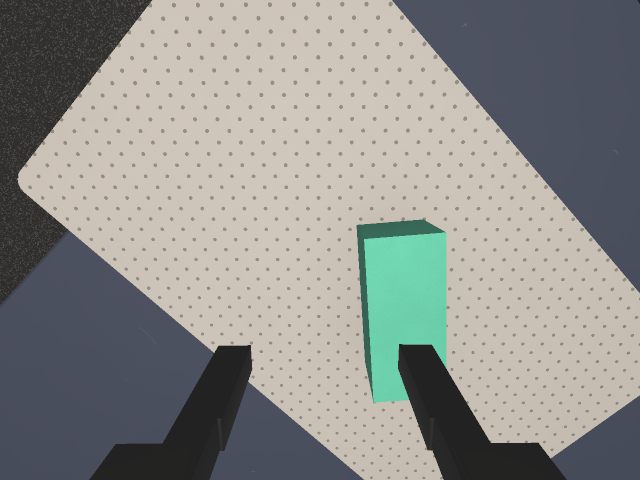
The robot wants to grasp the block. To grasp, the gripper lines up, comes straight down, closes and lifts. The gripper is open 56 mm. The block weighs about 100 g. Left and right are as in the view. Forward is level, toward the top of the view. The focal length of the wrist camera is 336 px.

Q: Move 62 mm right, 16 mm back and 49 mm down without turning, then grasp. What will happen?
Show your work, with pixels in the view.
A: Open fingertips: (387, 332) and (492, 332)
Their height above the table: 22 mm
Way in: a finger hits the block at (370, 355).
Answer: A finger hits the block on the way in.
